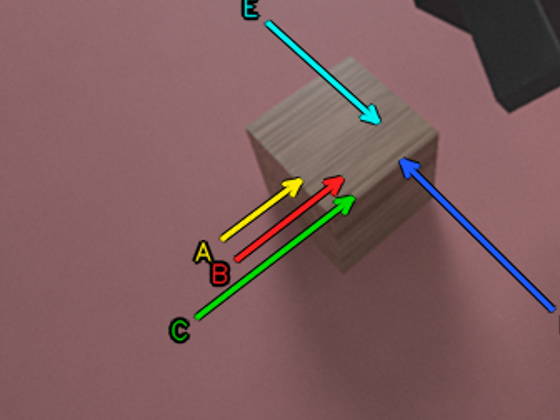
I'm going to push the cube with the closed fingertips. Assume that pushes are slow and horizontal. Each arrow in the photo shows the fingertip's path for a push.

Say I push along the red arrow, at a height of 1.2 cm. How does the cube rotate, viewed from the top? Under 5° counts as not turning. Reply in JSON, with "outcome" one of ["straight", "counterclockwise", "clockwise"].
{"outcome": "straight"}
